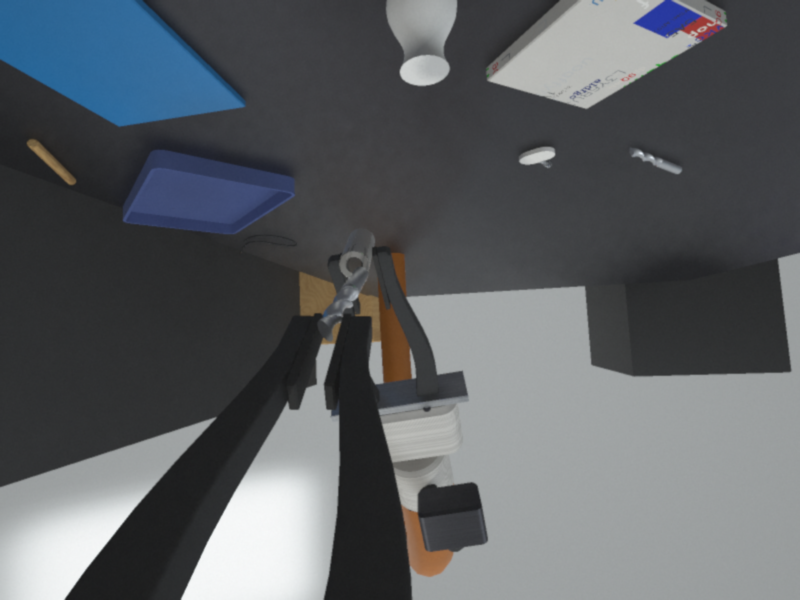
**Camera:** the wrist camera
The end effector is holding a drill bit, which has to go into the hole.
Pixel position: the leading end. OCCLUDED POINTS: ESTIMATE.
[361, 273]

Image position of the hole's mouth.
[354, 265]

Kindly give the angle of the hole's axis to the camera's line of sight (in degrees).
22

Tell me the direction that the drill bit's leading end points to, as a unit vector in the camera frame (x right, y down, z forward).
[0.04, -0.26, 0.96]

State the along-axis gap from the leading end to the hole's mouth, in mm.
2.6

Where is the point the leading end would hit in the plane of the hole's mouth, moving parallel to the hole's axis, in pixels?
[361, 271]

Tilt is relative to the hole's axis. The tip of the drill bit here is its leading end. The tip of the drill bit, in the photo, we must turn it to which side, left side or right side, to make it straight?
left

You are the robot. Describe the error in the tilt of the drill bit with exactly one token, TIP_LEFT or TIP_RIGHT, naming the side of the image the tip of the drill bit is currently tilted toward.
TIP_RIGHT

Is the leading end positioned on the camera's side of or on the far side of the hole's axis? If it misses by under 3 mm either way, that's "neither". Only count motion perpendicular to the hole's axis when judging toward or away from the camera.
neither

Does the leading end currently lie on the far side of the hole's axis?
Yes

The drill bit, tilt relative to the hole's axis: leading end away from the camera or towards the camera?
Away

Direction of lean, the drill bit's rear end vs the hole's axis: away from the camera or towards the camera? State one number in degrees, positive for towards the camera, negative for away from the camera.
10
